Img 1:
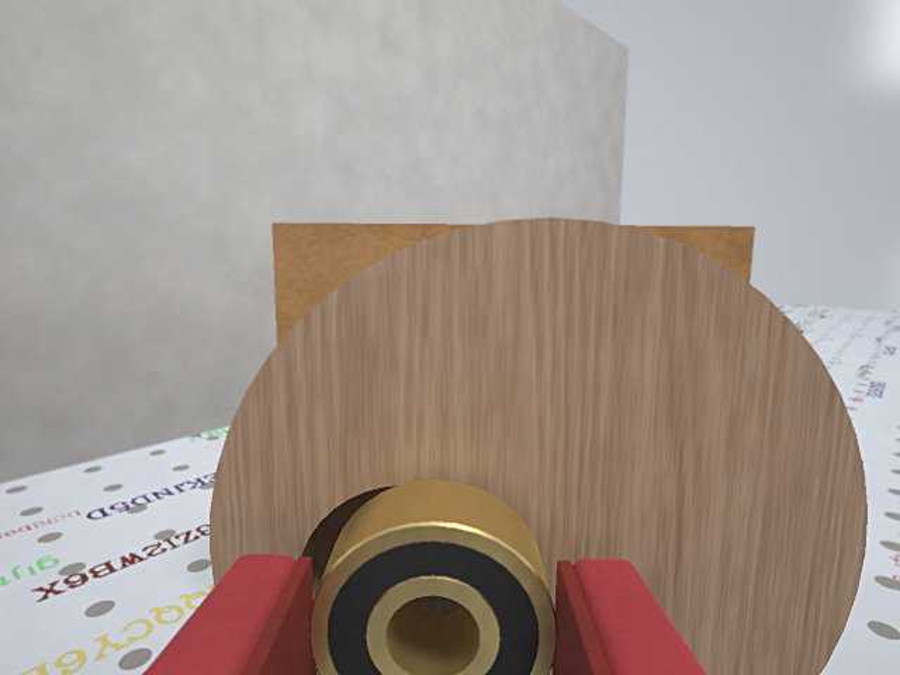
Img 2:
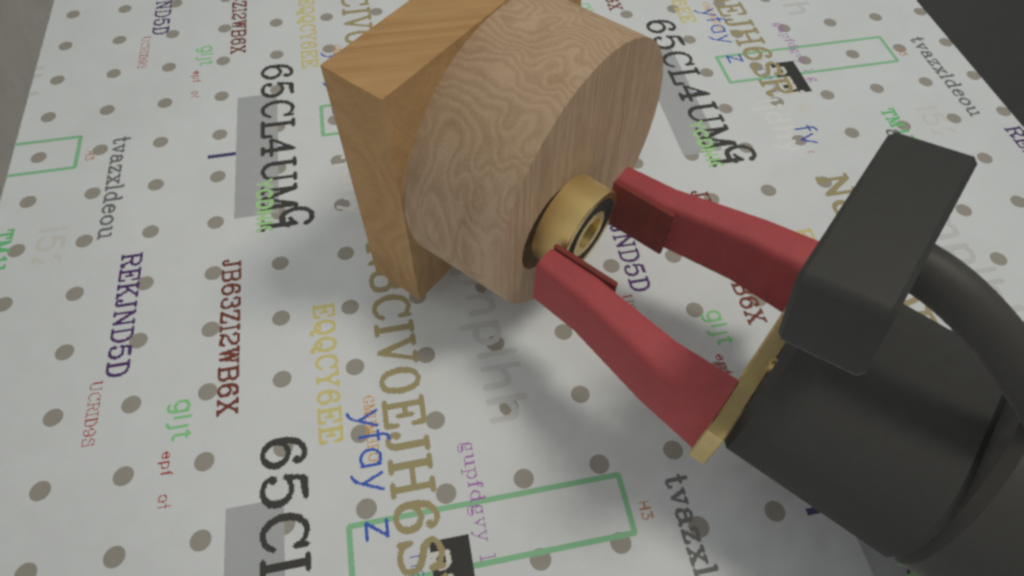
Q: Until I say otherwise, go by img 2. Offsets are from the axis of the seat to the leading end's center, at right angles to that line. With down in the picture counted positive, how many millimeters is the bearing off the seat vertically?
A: -5.5 mm

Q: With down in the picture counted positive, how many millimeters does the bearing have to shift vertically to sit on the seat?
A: 5.5 mm

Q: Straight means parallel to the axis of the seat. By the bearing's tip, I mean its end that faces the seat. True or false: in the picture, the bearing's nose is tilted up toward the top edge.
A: True

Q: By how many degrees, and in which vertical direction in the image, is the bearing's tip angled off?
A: 1.8° up

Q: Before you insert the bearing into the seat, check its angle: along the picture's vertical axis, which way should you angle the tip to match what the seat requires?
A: Down

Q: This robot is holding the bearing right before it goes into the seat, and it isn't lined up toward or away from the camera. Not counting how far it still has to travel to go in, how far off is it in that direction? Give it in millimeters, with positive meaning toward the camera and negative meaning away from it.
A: -1.7 mm

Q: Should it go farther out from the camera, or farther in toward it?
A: Farther in toward the camera, 1.7 mm.
